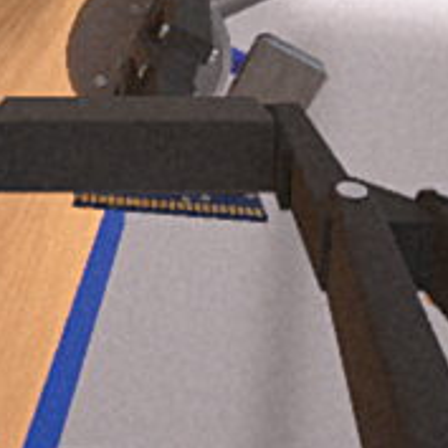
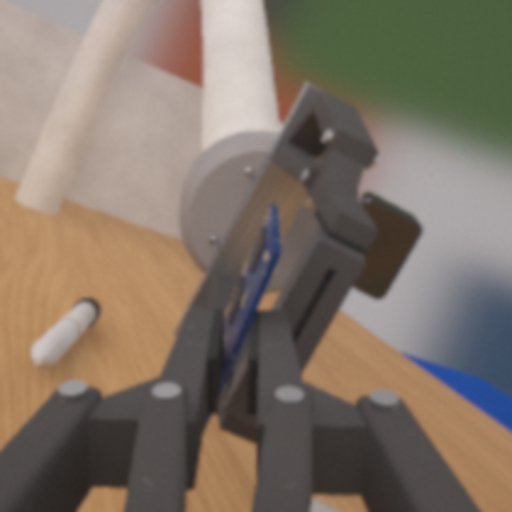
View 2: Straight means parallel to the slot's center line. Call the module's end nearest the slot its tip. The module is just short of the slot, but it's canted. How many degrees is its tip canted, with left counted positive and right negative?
+5.9°

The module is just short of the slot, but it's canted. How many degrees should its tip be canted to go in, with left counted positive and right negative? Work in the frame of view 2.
-5.9°

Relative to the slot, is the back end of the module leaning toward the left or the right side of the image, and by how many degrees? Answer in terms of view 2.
Toward the right side, 5.9 degrees

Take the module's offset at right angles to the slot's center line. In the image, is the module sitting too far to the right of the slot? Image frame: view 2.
No

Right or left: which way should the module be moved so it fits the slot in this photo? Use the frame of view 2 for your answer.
right

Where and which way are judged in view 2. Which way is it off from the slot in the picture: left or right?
Left

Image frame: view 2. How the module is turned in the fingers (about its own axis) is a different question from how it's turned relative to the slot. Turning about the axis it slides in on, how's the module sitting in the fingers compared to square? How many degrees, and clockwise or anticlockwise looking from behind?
20.8 degrees clockwise

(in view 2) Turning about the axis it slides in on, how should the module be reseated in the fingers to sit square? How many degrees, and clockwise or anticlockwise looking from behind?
20.8 degrees anticlockwise

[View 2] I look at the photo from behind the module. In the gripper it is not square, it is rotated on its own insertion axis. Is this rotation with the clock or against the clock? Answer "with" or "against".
with

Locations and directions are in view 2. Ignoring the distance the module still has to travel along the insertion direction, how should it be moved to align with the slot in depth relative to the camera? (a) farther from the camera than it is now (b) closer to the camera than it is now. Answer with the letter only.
a

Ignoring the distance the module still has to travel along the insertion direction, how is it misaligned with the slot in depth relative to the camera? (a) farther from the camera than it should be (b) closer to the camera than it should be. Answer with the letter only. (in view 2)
b

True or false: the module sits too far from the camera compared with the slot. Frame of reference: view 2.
False

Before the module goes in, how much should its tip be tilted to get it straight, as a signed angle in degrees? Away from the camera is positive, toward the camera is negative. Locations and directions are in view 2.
+3.1°

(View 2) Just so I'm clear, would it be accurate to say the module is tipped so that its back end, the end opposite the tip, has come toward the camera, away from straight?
No

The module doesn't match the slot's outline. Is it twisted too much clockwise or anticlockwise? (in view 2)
anticlockwise

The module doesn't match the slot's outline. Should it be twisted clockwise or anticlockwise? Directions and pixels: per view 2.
clockwise
